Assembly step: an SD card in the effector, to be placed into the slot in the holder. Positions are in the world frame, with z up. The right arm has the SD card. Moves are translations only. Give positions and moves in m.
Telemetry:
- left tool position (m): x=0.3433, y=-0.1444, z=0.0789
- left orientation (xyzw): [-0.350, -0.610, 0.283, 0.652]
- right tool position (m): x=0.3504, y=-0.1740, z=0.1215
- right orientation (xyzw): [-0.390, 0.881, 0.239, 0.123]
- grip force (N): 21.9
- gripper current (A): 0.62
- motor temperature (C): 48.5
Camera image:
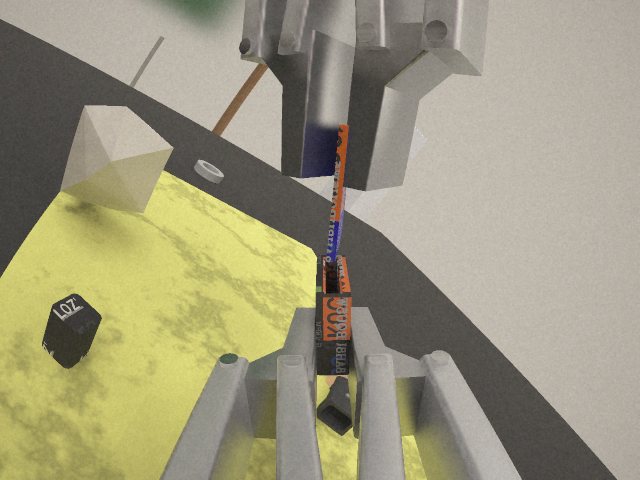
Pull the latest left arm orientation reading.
[-0.350, -0.610, 0.283, 0.652]
